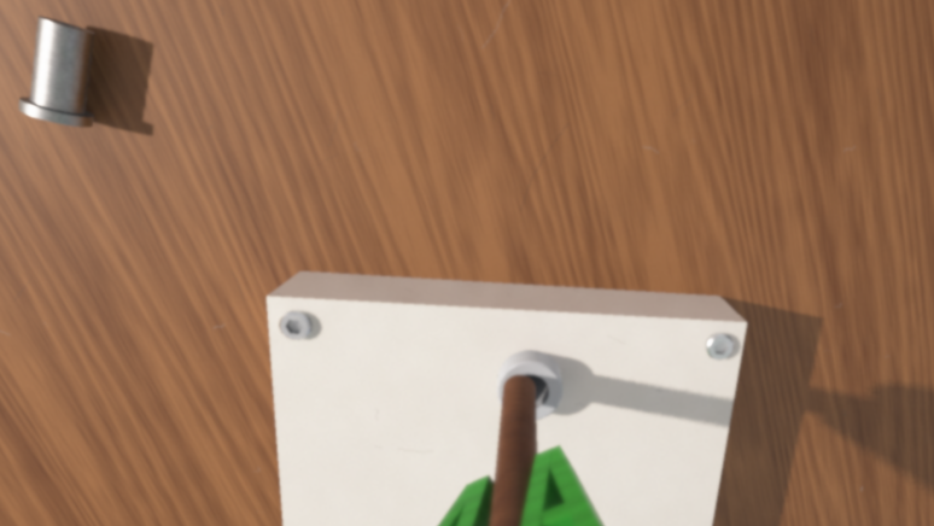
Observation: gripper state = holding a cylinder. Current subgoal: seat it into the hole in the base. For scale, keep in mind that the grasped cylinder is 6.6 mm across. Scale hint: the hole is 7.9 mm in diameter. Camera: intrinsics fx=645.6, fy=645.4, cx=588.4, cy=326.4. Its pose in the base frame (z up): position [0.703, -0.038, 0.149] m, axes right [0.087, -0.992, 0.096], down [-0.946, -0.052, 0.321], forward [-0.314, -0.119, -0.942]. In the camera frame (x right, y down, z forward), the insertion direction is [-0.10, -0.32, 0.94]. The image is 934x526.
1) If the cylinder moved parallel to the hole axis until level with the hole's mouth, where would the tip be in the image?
(519, 386)
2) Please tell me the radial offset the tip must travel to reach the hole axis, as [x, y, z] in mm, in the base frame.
[-1.2, -2.2, 0.0]
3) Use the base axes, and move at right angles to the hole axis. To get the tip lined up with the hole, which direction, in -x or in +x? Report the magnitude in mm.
-x, 1.2 mm
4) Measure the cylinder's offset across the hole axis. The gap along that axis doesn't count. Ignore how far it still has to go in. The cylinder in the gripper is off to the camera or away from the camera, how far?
To the camera, 1.3 mm.
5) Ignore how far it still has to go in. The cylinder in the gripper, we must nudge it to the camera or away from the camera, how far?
Away from the camera, 1.3 mm.
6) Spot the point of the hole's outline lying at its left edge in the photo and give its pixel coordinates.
(510, 392)
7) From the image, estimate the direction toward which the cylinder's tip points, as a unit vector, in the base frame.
[-0.04, -0.01, -1.00]
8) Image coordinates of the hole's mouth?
(530, 392)
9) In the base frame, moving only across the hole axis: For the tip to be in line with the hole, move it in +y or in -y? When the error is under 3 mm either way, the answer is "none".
none
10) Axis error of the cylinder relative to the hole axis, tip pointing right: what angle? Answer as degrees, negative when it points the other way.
0
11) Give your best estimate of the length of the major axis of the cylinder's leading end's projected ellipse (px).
33 px
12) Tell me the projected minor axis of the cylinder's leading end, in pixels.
30 px
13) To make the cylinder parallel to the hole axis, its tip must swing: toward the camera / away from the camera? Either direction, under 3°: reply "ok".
ok
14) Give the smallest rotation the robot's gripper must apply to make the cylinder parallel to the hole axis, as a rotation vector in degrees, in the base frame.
[0, -2, 0]
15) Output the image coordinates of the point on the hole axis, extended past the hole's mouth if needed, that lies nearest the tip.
(530, 395)
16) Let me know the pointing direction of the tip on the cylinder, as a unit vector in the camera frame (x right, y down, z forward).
[-0.09, -0.28, 0.95]
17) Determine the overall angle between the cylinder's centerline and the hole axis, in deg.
2°
